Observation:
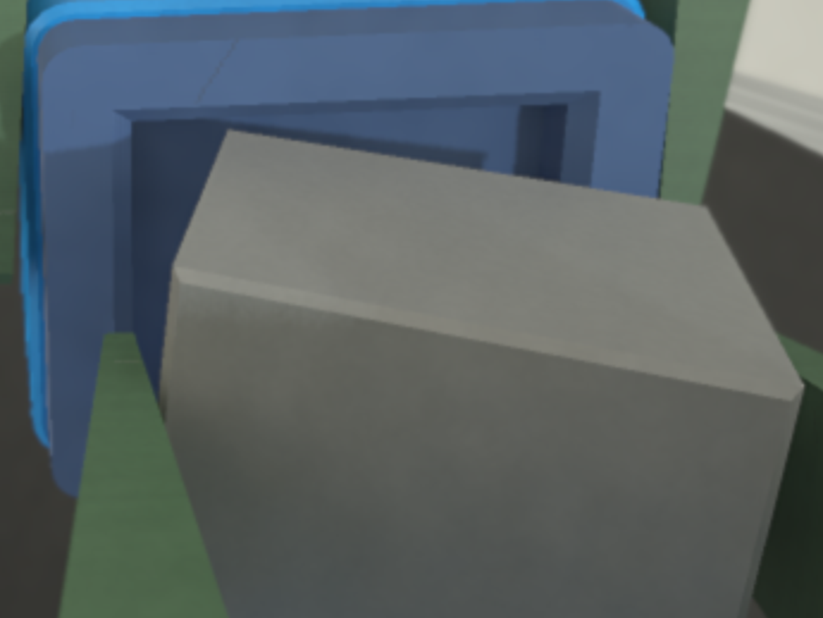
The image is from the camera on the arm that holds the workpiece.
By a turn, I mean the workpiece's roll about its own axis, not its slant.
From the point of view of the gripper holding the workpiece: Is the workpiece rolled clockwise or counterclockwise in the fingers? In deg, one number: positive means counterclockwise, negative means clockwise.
-6
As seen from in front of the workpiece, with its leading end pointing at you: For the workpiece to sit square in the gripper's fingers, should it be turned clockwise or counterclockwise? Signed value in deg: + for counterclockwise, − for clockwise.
-6
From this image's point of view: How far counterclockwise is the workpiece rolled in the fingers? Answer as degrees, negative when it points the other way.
-6
